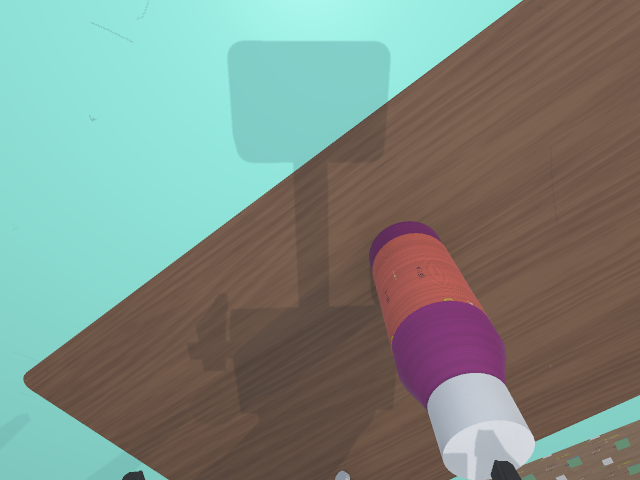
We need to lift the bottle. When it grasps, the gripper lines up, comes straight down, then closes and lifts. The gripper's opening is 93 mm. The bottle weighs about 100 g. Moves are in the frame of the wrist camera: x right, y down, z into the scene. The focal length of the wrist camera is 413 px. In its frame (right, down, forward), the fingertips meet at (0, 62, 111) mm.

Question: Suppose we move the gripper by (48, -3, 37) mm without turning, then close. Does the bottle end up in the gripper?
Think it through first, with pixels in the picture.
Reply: Open fingertips: (324, 408) and (583, 401)
Their height above the table: 102 mm
Way in: clear.
The fingers overlap it by 21 mm from their tips.
Width at the pads: 28 mm
Once gripped, the pads press on it about 10° from head-on.
Weight: about 100 g
Center of mass: (430, 313), 4 mm horizontally from the middle of where it's gripped
The pads can hold that.
Answer: Yes

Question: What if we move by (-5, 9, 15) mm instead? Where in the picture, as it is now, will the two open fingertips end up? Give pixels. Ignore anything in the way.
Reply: (149, 478) and (456, 469)

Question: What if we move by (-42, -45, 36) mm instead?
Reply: (70, 292) and (333, 286)

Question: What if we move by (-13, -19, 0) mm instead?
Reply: (97, 405) and (444, 396)

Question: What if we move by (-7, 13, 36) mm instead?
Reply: (168, 455) and (429, 447)
